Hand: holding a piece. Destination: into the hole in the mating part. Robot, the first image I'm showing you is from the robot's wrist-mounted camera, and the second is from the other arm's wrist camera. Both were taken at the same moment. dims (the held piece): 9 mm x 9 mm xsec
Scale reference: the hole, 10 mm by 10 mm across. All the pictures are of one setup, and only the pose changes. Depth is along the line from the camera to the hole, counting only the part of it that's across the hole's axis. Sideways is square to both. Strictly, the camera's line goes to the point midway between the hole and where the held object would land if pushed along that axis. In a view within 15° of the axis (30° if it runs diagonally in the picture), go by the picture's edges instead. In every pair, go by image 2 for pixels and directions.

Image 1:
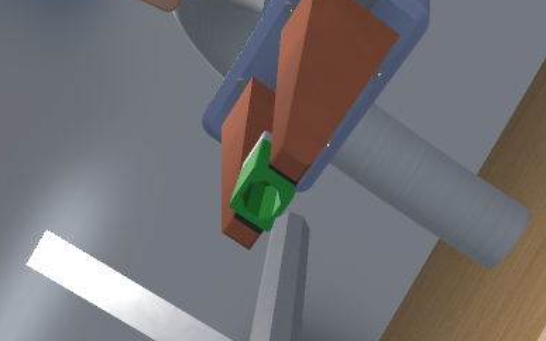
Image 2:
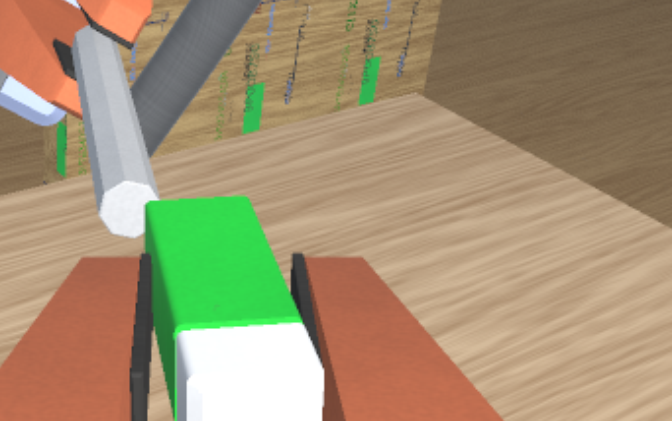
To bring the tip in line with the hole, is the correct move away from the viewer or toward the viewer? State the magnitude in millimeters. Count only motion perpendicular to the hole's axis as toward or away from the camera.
5.4 mm toward

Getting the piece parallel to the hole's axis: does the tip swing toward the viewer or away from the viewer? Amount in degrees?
0.0°

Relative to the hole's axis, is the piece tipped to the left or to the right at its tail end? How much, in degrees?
0.0°
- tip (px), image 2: (130, 210)
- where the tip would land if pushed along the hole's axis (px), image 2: (149, 297)
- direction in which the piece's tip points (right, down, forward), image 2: [0.14, 0.48, -0.86]

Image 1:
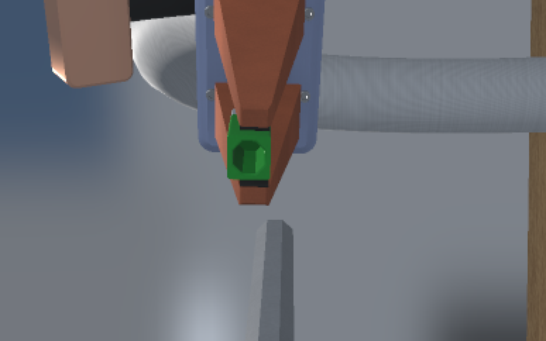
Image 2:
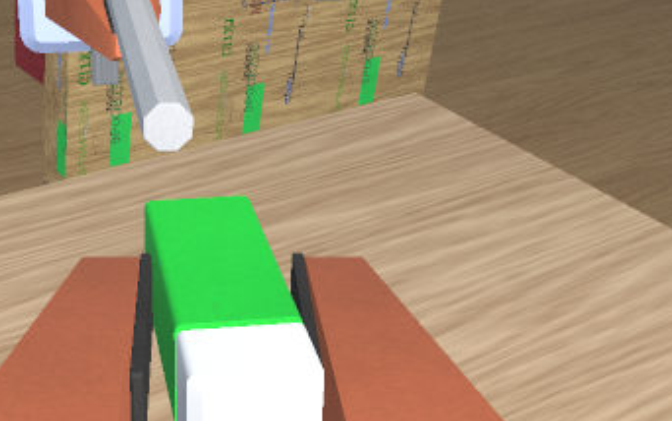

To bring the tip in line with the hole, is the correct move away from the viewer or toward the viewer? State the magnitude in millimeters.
8.5 mm toward

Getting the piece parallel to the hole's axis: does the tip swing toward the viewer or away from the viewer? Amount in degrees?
1.2° toward
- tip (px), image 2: (168, 128)
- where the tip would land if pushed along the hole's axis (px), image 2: (224, 297)
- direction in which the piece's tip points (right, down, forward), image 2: [0.14, 0.50, -0.85]

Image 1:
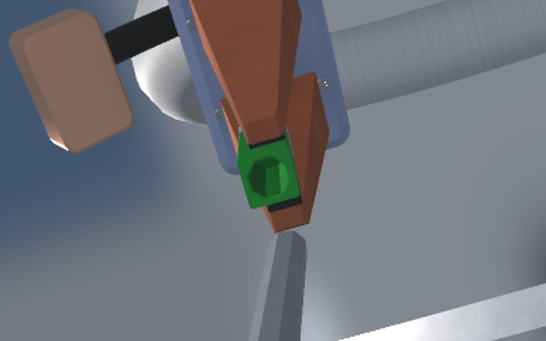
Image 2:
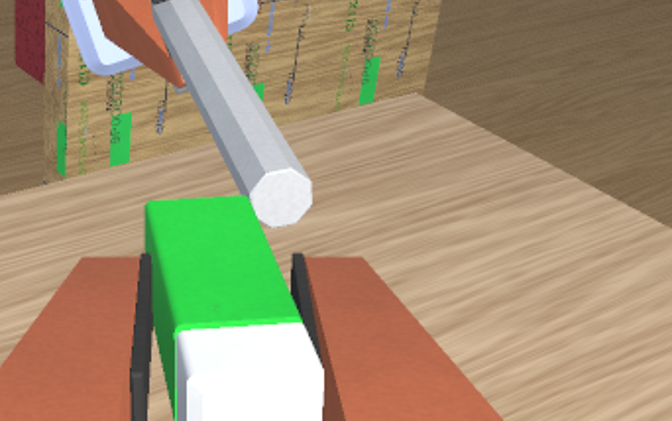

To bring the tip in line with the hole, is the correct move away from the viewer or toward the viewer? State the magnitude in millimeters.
6.1 mm toward

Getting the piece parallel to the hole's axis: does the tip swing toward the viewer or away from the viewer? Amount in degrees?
4.5° toward

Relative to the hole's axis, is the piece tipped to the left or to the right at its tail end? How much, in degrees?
1.9° left
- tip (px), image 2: (281, 199)
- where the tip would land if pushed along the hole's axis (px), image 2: (305, 247)
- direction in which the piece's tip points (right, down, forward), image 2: [0.19, 0.53, -0.82]
